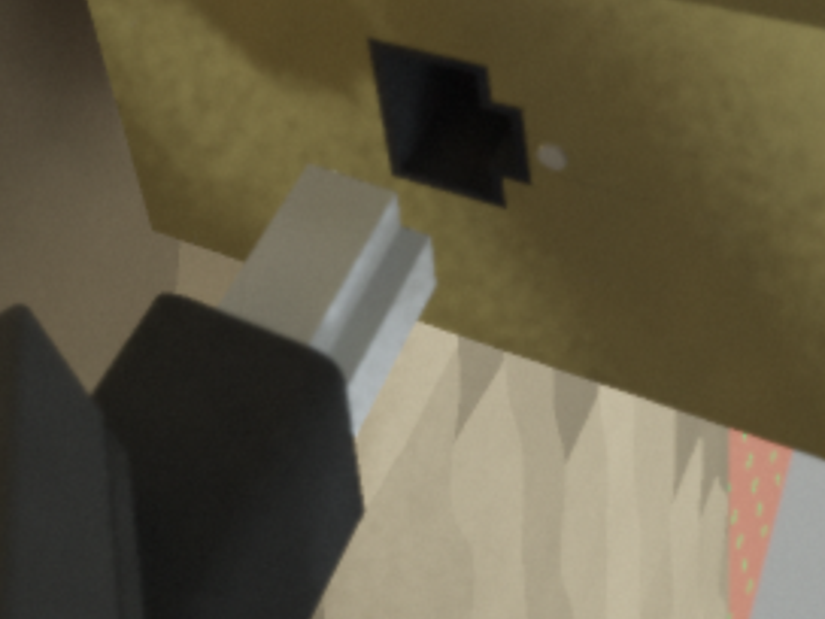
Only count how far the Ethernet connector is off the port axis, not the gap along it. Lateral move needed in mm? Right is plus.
0.8 mm

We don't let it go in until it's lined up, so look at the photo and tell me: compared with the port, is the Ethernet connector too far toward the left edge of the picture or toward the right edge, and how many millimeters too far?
Toward the left edge, 0.8 mm

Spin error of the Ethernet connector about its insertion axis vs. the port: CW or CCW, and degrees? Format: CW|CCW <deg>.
CW 3

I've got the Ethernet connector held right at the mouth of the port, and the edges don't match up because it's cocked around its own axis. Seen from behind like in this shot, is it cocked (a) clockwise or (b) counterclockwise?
a

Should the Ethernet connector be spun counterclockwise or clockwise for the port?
Counterclockwise

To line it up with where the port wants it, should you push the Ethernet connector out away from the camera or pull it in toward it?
Pull in
